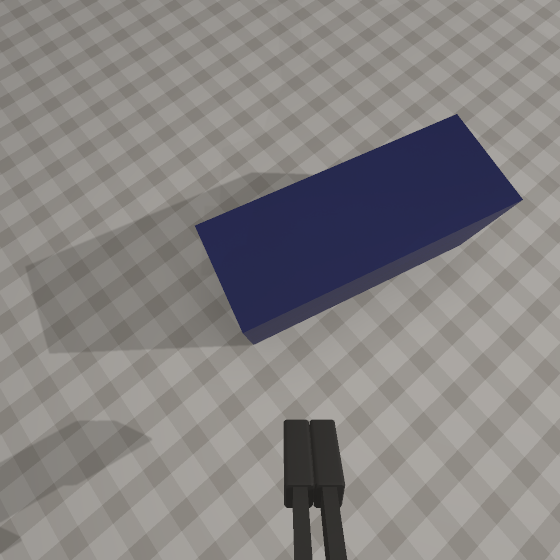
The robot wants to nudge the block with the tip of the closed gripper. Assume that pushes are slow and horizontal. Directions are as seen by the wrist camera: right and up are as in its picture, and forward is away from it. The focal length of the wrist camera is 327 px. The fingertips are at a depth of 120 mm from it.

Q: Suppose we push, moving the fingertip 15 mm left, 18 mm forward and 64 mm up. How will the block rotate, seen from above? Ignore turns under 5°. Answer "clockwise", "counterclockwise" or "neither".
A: clockwise

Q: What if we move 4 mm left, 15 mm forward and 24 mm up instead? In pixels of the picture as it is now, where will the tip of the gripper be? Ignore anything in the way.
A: (296, 355)

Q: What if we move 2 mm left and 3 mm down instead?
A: (303, 438)
